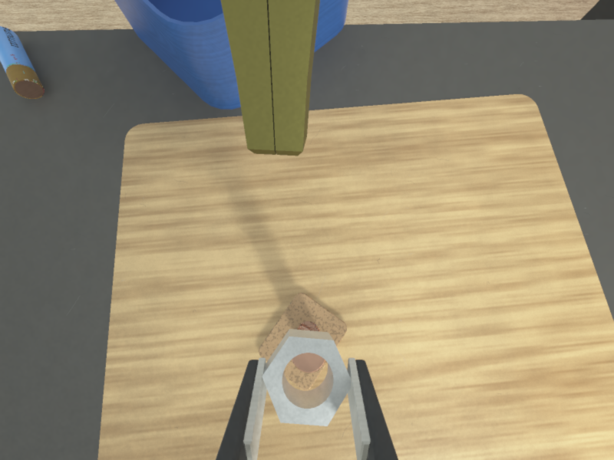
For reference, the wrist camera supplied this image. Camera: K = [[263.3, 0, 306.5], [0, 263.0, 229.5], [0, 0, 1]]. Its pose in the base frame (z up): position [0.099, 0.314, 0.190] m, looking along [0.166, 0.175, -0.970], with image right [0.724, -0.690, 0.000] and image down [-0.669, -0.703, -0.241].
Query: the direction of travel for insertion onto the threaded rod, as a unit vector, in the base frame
[0.00, 0.00, -1.00]
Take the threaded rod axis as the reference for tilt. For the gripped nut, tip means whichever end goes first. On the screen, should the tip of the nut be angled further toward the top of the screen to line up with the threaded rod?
No
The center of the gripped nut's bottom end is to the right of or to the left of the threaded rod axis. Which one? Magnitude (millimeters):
1.2 mm left
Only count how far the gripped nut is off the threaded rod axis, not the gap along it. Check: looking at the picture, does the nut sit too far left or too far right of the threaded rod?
Too far left
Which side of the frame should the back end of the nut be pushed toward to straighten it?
Left
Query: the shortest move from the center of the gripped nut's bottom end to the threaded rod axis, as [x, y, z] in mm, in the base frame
[1.6, -0.1, 0.0]
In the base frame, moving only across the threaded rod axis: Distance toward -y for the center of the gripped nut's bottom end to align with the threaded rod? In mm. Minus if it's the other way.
0.1
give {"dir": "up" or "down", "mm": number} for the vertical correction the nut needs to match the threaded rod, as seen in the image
{"dir": "up", "mm": 1.1}
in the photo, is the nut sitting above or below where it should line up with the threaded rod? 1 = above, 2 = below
2
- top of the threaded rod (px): (308, 353)
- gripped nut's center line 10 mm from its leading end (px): (307, 376)
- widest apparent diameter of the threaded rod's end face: 36 px
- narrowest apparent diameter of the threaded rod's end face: 33 px
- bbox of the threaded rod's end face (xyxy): [292, 336, 325, 371]
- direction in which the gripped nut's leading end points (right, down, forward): [-0.05, 0.18, 0.98]
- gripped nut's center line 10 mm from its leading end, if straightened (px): (305, 374)
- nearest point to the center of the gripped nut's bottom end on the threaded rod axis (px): (309, 363)
